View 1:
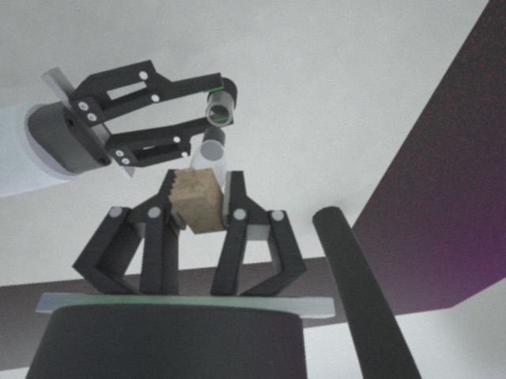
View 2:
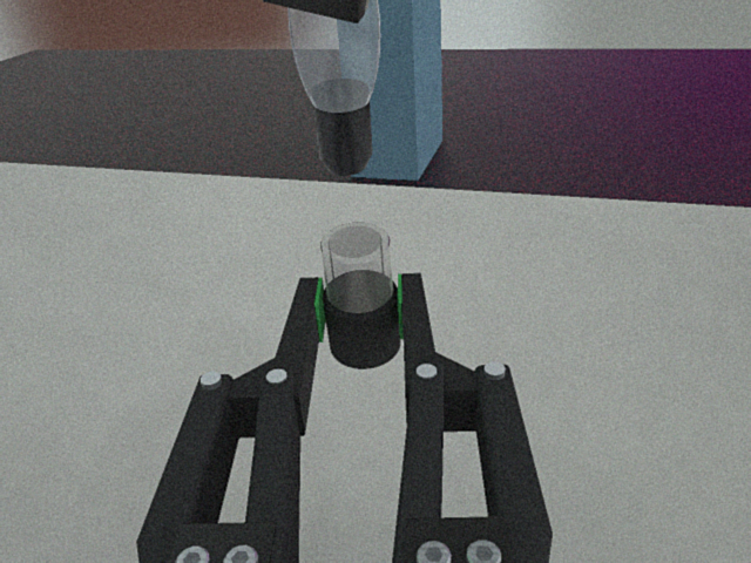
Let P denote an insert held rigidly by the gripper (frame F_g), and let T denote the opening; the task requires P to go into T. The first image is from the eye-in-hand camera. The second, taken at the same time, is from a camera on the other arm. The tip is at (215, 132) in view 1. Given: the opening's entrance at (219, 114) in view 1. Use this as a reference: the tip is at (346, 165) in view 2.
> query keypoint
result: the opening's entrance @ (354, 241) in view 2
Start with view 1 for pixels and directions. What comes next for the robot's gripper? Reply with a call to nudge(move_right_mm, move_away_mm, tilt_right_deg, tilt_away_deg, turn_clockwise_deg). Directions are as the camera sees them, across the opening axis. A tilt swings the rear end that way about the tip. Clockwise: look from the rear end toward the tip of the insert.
nudge(0.0, 0.1, -1, -1, 0)
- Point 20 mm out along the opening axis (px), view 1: (215, 130)
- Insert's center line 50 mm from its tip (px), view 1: (204, 192)
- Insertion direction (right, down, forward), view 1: [0.00, -0.72, 0.69]
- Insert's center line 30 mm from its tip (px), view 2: (336, 41)
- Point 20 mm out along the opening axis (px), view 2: (348, 175)
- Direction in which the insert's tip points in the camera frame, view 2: [0.05, 0.77, 0.64]
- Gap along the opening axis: 22.6 mm
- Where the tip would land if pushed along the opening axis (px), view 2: (354, 241)
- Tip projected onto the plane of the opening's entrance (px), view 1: (219, 114)
